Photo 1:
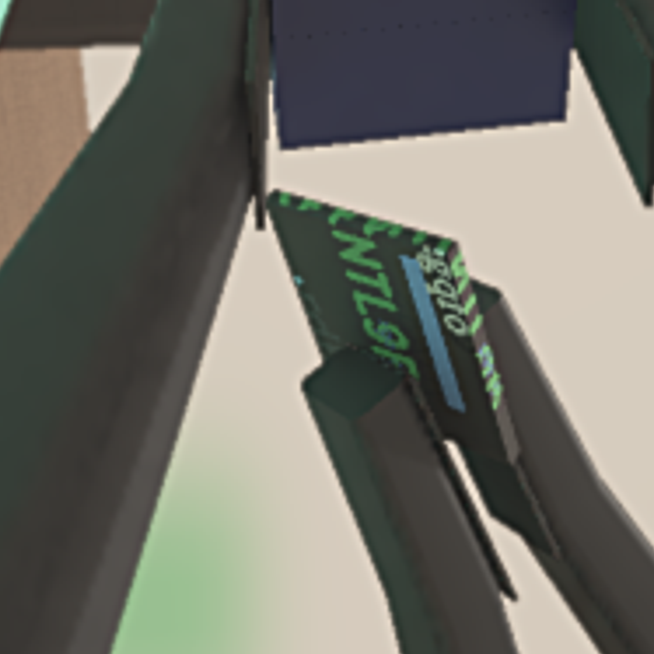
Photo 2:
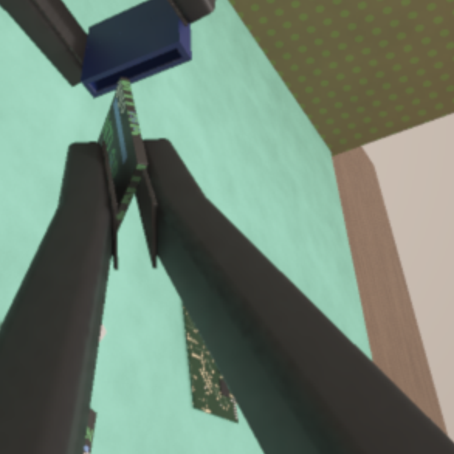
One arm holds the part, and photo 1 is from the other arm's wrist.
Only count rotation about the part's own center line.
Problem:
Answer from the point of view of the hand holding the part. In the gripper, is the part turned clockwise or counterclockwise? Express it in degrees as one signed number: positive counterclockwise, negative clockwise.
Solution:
-17.7
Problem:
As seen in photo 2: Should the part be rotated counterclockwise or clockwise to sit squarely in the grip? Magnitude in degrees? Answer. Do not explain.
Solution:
17.7 degrees counterclockwise
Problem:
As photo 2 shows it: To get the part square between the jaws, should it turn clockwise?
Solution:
no
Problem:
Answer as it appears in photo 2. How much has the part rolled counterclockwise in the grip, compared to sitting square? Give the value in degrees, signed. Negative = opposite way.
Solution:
-17.7
